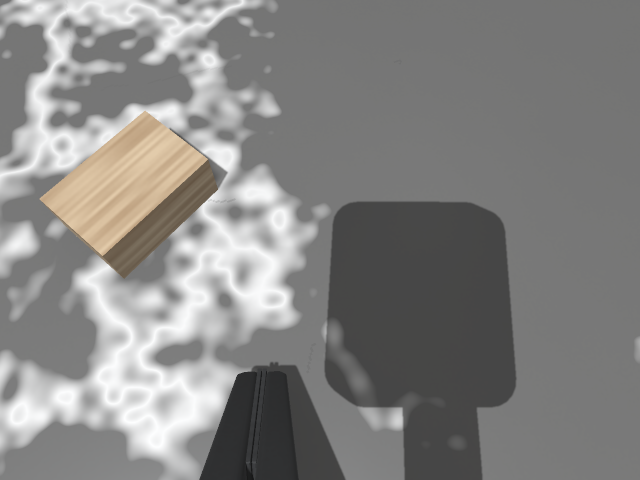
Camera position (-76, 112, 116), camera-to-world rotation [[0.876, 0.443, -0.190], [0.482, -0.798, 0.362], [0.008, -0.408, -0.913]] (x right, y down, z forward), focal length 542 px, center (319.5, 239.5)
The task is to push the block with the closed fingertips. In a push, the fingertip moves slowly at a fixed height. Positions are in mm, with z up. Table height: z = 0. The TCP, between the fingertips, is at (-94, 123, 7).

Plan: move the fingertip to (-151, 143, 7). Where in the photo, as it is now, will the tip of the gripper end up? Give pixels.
(100, 183)

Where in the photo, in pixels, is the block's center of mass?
(134, 193)

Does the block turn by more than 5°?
Yes.
